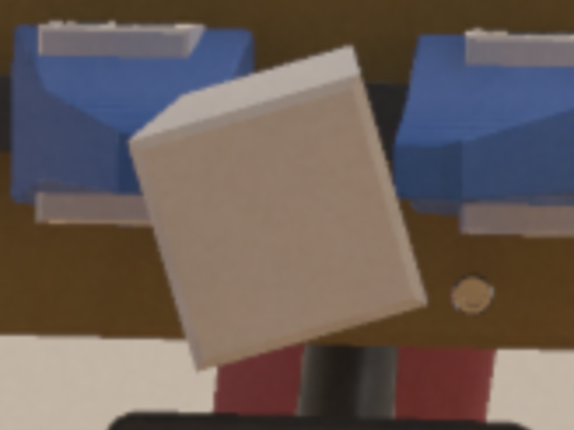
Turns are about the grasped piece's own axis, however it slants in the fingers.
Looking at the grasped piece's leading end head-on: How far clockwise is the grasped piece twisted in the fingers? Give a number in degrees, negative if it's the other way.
-17.5
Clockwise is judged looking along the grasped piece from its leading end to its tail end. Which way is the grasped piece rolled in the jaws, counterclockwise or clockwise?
counterclockwise
